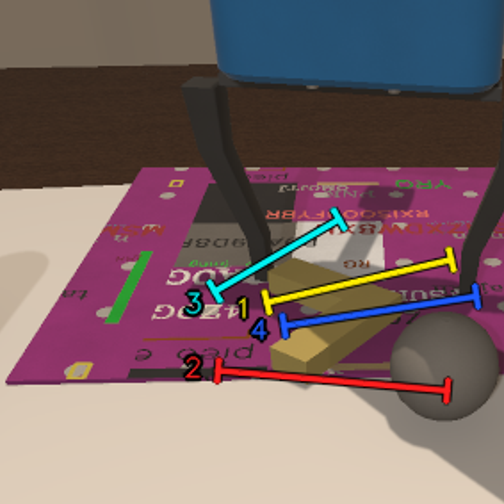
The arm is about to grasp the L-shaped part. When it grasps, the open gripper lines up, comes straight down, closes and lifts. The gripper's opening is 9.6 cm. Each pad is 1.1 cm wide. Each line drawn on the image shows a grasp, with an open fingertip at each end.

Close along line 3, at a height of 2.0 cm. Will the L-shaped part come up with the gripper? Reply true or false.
false
